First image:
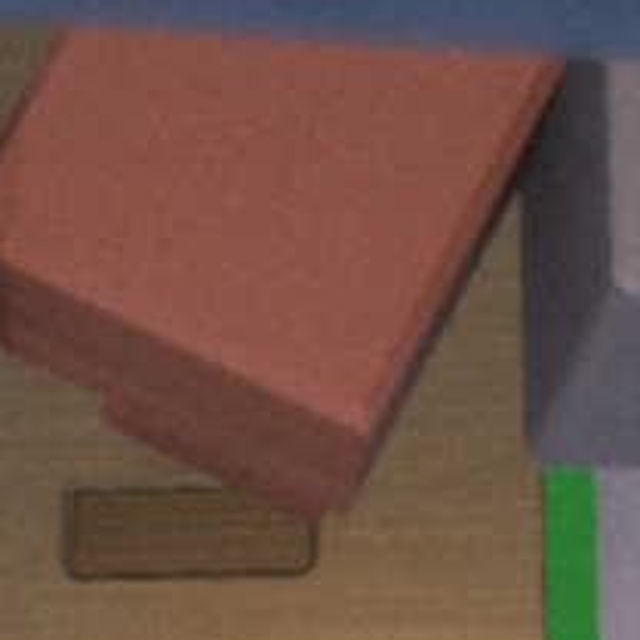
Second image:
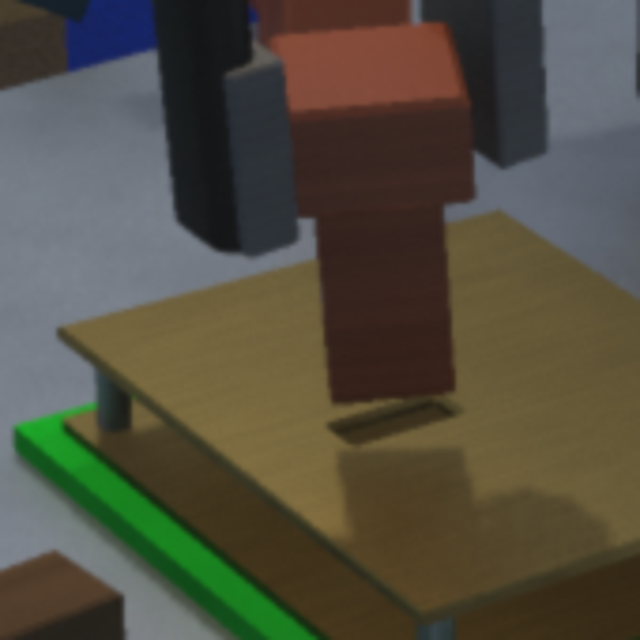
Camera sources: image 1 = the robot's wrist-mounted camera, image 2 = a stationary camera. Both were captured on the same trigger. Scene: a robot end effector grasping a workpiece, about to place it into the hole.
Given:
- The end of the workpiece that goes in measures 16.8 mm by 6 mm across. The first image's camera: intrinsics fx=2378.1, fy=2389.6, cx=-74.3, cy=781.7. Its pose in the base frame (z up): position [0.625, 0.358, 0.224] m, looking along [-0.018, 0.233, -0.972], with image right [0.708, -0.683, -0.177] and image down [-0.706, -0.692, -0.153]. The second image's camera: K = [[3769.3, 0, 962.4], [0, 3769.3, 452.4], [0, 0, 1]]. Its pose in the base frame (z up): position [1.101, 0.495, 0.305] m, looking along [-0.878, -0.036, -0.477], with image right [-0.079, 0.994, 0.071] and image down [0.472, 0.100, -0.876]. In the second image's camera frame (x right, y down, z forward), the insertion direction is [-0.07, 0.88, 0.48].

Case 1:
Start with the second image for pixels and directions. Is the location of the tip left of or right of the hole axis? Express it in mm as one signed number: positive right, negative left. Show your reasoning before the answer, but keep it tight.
Tip at [392, 389], hole at [395, 418]
Gap along the axis ≈ 7.2 mm
Pushed straight in, it lands at [392, 436]
Its miss has a component of 3.4 px left
Scale that way ≈ 7.37 px/mm
Offset = 3.4 / 7.37 = 0.5 mm
Final answer: -0.5

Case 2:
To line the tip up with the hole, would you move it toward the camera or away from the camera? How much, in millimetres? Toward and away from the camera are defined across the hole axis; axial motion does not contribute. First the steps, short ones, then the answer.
The second image: tip at [392, 389], hole at [395, 418]
The first image: tip at [227, 439], hole at [188, 525]
Let g be the gap along the axis, d the offset away from the second image's camera, and s the offset to the right in the second image
s ≈ -0.5 mm
In the second image it looks 3.9 mm out along the axis: 0.88 g + 0.47 d = 3.9
In the first image it looks 5.0 mm out along the axis: 0.27 g - 0.65 d + 0.71 s = 5.0
Solving: g = 7.2 mm, d = -5.2 mm
Final answer: Away, 5.2 mm

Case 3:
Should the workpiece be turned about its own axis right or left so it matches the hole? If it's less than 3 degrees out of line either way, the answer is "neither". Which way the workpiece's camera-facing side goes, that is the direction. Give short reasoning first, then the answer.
Across its tip, its midline runs from [333, 395] to [450, 383]
Matched to the hole, that would run from [341, 409] to [441, 370]
So it's rolled about 27° left
Final answer: Right

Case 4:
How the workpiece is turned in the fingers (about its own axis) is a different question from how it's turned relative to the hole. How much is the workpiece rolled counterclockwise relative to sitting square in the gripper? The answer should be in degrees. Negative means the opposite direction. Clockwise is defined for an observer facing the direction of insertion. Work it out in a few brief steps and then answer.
Across its tip, its midline runs from [333, 395] to [450, 383]
Square in the fingers, that would run from [341, 409] to [441, 370]
So it's rolled about 27° clockwise
Final answer: -27

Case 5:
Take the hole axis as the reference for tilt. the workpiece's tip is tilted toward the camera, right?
no
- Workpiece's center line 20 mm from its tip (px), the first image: [239, 335]
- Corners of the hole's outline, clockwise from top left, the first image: [72, 487], [307, 480], [307, 565], [71, 570]
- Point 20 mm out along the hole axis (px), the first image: [166, 445]
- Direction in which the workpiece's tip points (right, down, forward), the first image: [0.09, 0.18, 0.98]
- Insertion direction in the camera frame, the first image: [0.18, 0.15, 0.97]
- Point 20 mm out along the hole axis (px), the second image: [395, 288]
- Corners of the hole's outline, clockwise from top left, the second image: [330, 425], [435, 393], [460, 411], [354, 443]
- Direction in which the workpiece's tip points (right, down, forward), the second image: [-0.02, 0.84, 0.54]
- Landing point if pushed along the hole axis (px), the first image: [233, 468]

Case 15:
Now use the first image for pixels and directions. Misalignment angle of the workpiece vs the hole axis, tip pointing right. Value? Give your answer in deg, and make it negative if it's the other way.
-5

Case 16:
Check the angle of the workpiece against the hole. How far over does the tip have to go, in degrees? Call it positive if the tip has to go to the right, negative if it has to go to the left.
+5°
